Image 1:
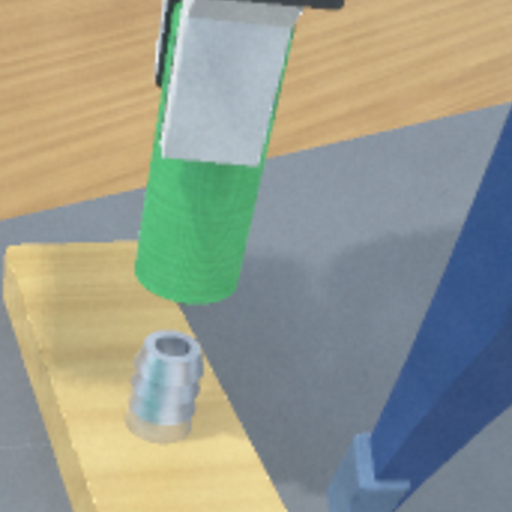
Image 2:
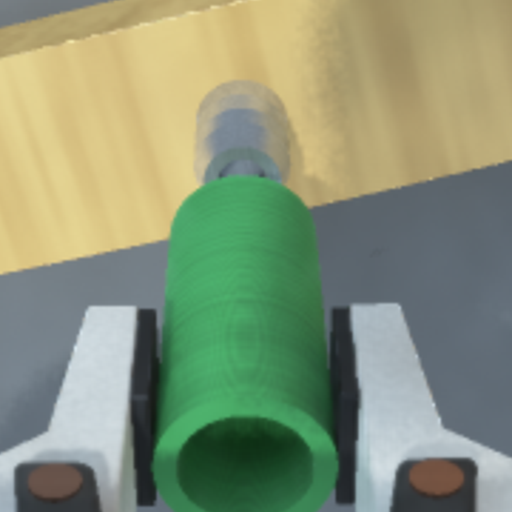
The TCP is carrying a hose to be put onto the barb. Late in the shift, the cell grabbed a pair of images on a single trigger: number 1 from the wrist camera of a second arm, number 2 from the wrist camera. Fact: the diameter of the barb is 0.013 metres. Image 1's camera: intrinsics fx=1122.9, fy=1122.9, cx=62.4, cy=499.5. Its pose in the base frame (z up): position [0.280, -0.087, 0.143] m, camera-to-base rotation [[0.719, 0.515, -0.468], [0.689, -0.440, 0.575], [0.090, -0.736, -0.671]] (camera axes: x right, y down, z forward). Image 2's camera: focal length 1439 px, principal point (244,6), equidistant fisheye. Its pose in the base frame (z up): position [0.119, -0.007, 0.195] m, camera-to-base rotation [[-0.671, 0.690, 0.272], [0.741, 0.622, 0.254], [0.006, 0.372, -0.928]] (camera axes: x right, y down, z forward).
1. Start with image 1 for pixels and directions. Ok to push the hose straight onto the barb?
Yes. It's lined up and straight, so slide it straight on.
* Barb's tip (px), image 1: (172,346)
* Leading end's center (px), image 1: (185,276)
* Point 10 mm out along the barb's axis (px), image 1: (181,298)
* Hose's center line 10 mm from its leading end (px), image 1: (195,224)
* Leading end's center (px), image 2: (243,238)
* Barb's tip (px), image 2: (242,181)
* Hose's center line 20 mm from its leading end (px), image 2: (243,332)
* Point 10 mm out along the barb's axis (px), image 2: (242,220)
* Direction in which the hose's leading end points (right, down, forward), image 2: [-0.01, -0.37, 0.93]
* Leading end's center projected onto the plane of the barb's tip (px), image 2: (242,181)
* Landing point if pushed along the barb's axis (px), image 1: (172,346)
